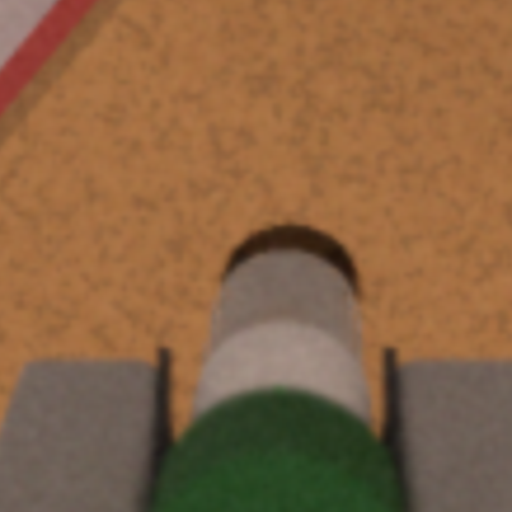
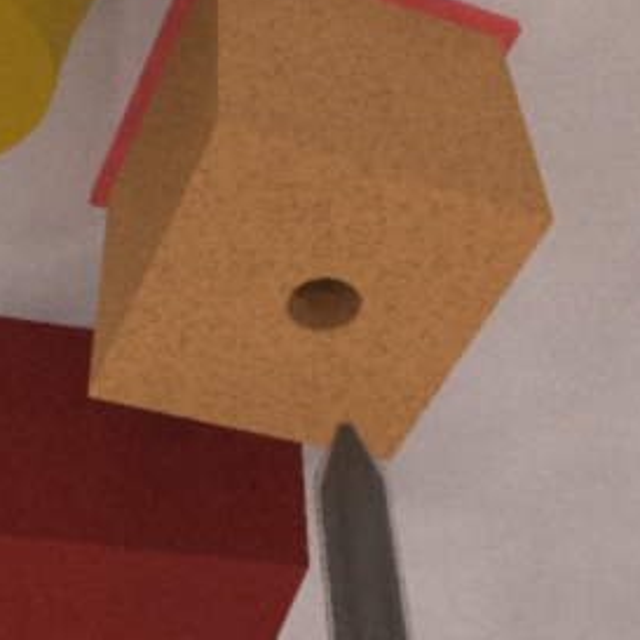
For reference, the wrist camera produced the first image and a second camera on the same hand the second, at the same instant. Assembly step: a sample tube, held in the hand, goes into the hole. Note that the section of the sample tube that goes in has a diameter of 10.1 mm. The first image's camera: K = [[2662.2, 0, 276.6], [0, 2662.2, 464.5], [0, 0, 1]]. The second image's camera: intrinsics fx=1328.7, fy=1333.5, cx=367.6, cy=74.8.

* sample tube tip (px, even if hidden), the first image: (286, 300)
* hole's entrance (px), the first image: (290, 293)
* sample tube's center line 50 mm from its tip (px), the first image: (279, 472)
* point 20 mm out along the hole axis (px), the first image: (292, 360)
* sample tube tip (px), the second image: (344, 423)
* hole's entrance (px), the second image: (324, 306)
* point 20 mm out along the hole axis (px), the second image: (333, 415)
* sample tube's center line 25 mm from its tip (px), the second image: (365, 594)
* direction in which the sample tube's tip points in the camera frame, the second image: [-0.12, -0.63, 0.77]
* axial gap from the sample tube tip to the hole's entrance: 19 mm
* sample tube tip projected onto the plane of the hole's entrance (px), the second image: (334, 323)
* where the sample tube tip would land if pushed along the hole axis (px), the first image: (285, 243)
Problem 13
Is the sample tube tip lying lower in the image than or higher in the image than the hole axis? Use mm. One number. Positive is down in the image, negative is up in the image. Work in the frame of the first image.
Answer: -4
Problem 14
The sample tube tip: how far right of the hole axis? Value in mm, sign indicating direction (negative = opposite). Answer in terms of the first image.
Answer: 0
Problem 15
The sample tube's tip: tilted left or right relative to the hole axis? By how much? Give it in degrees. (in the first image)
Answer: right, 1 degree
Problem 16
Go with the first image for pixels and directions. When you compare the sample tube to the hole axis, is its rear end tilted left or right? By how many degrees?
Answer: left, 1 degree
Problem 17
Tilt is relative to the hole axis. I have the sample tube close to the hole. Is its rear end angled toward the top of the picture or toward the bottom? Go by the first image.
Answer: Top
